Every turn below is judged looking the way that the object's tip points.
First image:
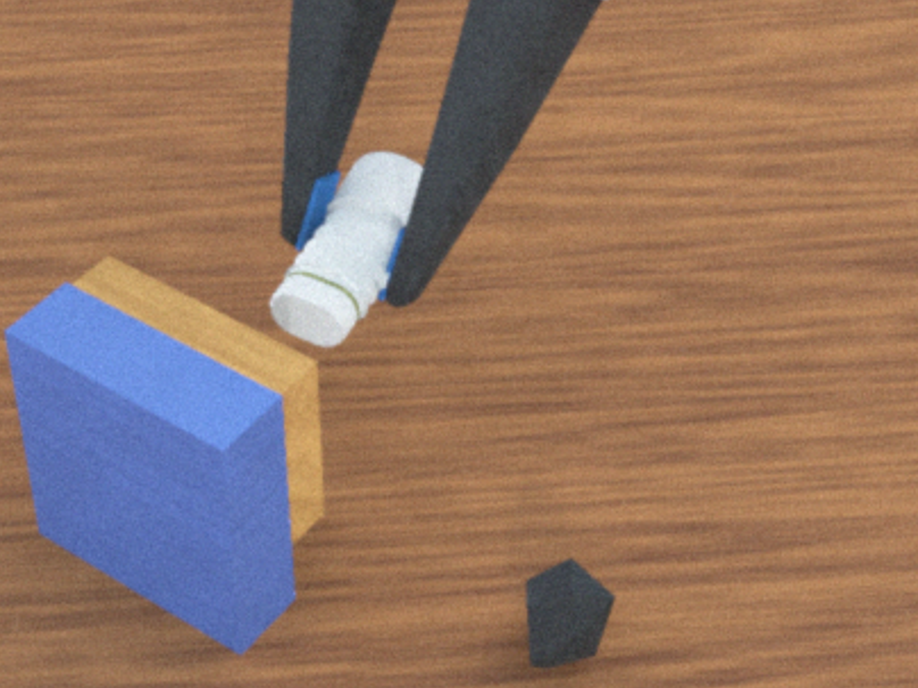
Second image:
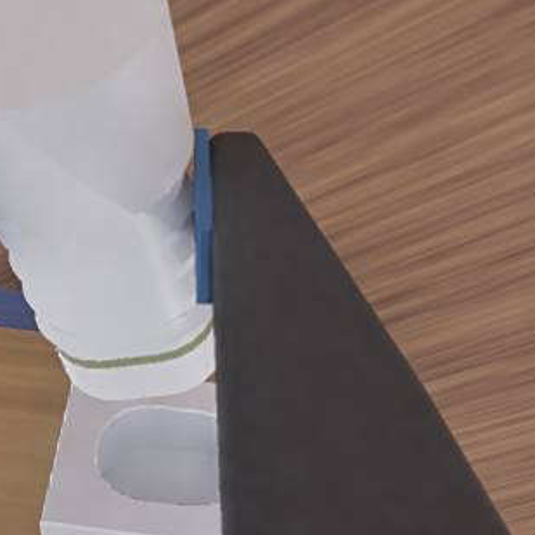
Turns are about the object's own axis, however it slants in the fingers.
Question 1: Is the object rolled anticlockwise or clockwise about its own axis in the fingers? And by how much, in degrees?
0°

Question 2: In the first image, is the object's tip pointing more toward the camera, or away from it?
Toward

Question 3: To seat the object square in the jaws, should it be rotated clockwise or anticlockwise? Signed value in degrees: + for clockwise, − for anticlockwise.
0
